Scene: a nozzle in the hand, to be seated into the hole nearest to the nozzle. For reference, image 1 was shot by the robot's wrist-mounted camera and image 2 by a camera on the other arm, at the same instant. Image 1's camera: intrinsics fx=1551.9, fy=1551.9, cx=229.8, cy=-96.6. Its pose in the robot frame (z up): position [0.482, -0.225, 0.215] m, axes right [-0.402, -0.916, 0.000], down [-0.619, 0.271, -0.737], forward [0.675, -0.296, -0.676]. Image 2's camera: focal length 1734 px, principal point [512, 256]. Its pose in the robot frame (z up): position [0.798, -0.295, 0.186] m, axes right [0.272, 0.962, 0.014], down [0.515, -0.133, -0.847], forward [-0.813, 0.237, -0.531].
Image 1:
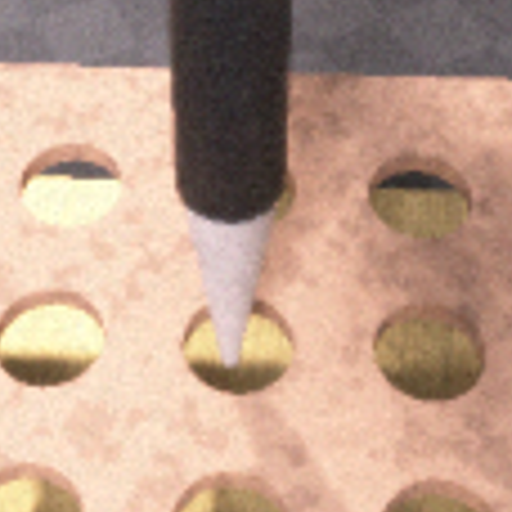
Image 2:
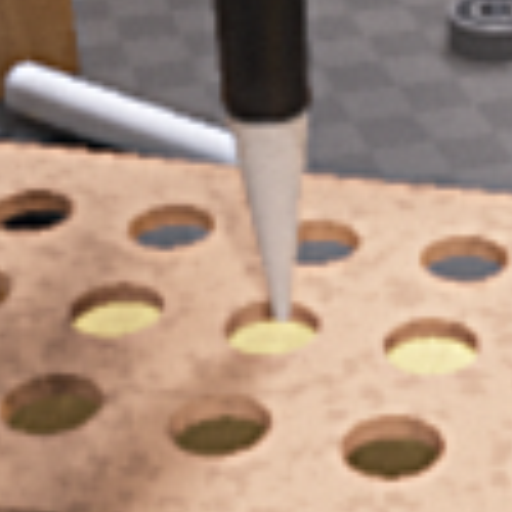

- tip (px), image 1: [230, 358]
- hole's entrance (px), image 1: [238, 343]
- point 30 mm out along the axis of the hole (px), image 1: [239, 202]
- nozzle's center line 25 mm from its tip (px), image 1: [230, 240]
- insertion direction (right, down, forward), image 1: [0.00, 0.74, 0.68]
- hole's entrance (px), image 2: [271, 326]
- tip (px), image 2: [282, 318]
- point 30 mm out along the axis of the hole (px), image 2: [259, 150]
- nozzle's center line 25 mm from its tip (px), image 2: [272, 174]
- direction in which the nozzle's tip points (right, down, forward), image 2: [-0.01, 0.84, 0.54]
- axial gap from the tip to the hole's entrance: 0 mm
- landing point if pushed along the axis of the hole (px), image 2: [282, 319]
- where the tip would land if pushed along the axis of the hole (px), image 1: [230, 358]
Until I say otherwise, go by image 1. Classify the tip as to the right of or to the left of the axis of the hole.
left
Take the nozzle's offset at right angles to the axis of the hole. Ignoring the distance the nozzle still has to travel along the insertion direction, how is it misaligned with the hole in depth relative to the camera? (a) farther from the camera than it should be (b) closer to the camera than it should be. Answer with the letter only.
b
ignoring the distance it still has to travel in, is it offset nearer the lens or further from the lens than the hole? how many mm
nearer the lens, 2 mm
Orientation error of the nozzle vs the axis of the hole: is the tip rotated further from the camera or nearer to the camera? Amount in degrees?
1 deg nearer
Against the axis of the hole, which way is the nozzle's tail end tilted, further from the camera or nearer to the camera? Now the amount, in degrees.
1 deg further
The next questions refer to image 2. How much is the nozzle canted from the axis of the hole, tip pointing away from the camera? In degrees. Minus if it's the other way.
1
